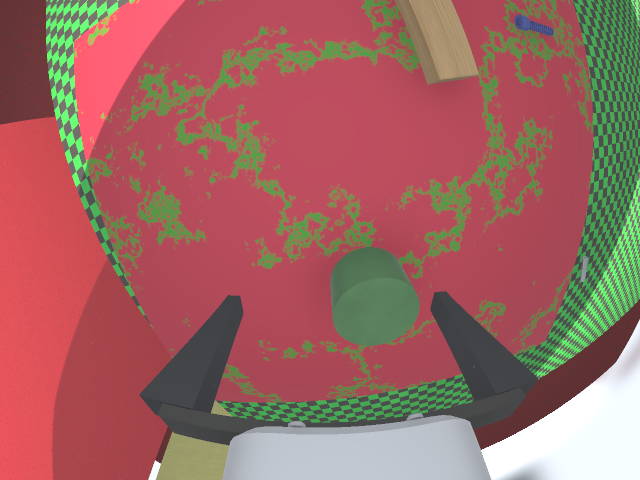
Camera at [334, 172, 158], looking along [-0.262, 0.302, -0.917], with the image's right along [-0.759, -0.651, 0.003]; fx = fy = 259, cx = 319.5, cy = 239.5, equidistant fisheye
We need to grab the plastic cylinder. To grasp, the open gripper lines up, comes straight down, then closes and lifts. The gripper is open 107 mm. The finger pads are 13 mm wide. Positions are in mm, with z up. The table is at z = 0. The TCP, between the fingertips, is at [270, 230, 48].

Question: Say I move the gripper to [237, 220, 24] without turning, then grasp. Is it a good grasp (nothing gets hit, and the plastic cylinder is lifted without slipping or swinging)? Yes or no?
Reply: Yes
